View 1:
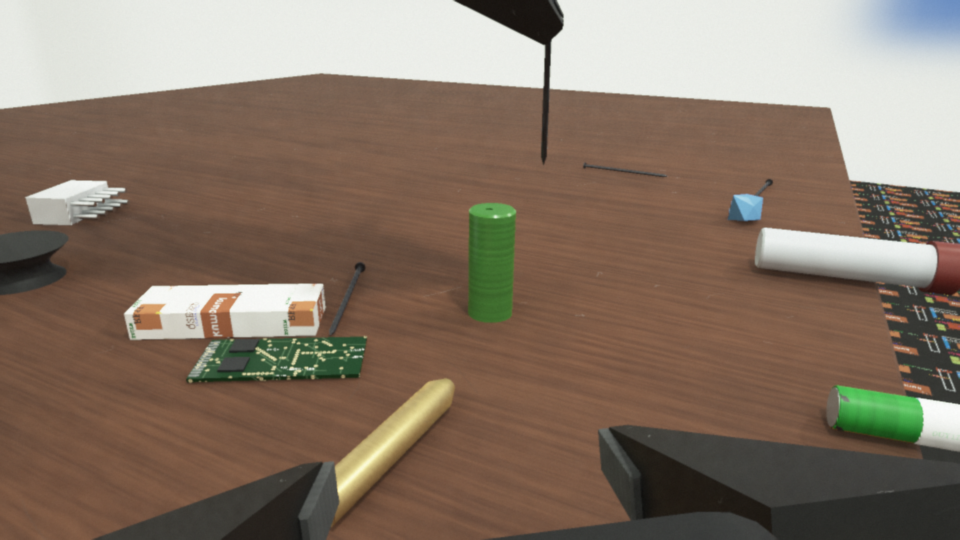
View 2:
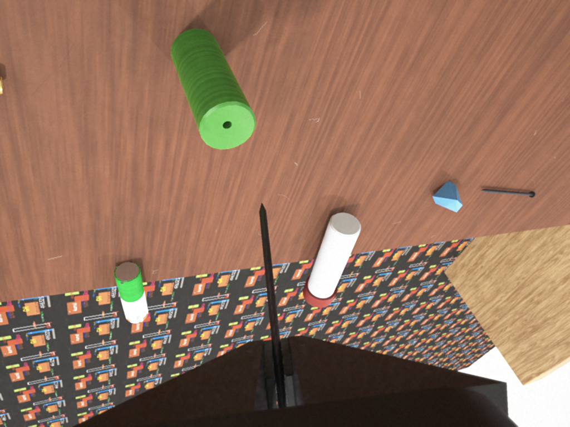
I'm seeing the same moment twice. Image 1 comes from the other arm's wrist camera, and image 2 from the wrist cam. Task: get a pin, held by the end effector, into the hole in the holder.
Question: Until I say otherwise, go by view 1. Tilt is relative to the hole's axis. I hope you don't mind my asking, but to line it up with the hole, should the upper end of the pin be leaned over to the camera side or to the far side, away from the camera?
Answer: Far side
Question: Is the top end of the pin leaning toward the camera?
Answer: Yes
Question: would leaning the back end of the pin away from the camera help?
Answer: yes
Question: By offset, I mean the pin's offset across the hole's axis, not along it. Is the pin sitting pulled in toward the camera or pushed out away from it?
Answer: Pushed out away from the camera, 3 mm.
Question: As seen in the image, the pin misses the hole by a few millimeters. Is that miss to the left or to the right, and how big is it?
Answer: To the right, 22 mm
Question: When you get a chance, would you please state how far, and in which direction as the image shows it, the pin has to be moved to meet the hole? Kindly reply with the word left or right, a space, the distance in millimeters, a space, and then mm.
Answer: left 22 mm
